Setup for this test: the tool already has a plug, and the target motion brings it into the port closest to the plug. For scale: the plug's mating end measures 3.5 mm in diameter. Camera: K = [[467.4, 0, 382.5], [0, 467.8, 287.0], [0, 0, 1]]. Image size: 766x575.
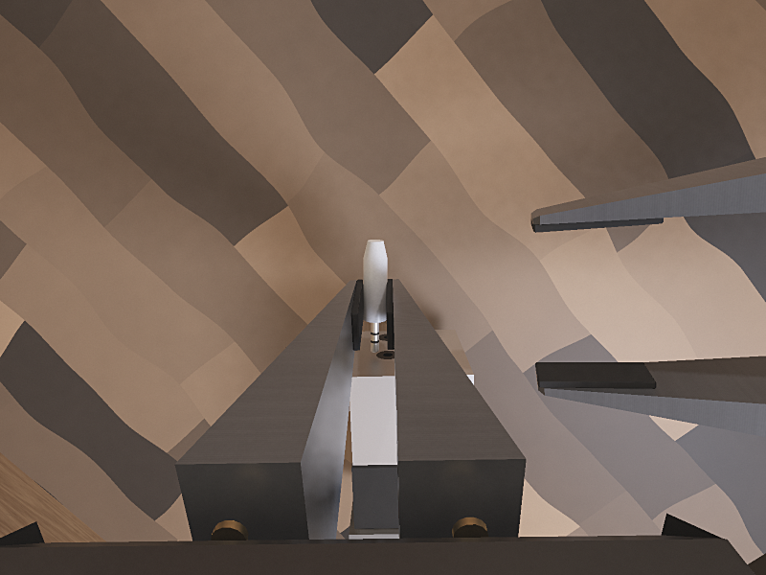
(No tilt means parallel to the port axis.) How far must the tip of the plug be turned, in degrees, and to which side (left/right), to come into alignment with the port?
2 degrees, right
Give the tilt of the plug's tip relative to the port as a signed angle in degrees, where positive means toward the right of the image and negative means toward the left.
-2°
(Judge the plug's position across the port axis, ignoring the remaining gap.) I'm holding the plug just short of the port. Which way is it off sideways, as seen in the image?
Left.
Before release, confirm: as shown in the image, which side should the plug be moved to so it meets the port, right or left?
Right
